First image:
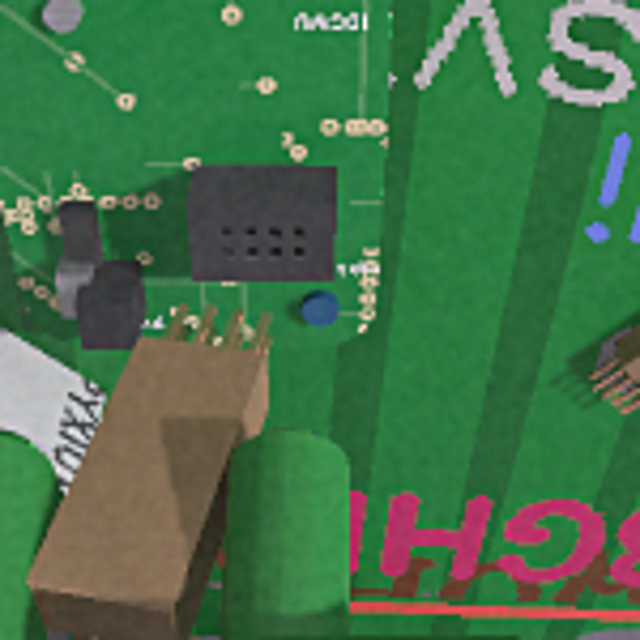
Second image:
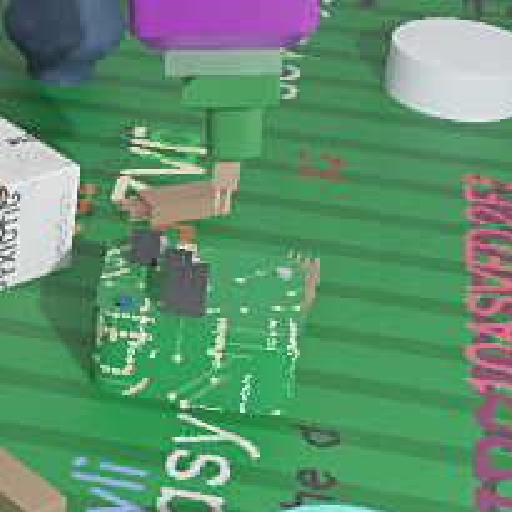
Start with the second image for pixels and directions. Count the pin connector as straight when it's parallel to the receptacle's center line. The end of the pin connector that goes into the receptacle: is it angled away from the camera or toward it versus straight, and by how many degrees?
Toward the camera, 11°
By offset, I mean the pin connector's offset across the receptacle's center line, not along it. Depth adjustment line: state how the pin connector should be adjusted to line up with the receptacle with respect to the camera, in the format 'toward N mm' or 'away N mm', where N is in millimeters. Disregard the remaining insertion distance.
toward 2.0 mm
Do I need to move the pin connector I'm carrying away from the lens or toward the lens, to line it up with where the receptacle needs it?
I need to move it toward the lens.
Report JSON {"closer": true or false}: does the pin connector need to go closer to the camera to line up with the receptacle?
{"closer": true}
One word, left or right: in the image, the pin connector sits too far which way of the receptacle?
right
